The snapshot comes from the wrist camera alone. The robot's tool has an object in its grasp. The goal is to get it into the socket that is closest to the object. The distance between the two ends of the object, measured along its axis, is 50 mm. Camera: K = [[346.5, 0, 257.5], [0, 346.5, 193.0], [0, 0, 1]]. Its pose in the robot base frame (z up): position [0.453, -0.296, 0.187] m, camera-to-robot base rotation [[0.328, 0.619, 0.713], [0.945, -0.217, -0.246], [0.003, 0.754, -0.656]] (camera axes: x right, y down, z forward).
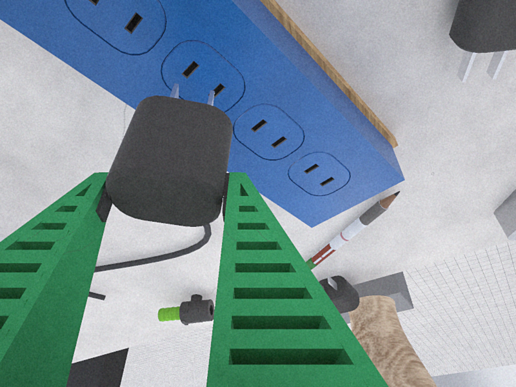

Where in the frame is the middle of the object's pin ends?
(194, 93)
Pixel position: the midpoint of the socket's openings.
(203, 80)
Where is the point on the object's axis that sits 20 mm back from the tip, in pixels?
(184, 130)
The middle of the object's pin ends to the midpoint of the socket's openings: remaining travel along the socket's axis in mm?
8.9 mm
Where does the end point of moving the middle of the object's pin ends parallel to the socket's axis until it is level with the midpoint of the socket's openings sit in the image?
(197, 80)
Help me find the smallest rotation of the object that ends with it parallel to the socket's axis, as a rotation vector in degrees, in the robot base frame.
[-4, -1, 0]
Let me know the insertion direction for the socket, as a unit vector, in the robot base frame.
[0.00, 0.00, -1.00]
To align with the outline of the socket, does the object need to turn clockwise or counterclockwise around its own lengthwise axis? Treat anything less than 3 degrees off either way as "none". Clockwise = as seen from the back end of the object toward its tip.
Clockwise
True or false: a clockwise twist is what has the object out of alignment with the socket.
False
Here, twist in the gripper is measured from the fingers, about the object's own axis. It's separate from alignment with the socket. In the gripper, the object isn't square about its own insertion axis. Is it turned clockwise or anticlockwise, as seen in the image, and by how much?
clockwise, 11°
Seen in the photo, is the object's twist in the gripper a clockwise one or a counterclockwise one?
It's a clockwise twist.
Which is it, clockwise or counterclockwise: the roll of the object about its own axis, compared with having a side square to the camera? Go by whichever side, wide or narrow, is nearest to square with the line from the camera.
Counterclockwise
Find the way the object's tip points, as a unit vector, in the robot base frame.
[-0.02, 0.07, -1.00]
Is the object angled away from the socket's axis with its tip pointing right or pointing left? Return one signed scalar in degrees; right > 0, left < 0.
+2
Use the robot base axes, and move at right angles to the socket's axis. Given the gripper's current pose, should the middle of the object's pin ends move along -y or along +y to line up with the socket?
+y
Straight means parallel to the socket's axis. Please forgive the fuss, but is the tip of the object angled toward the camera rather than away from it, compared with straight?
Yes
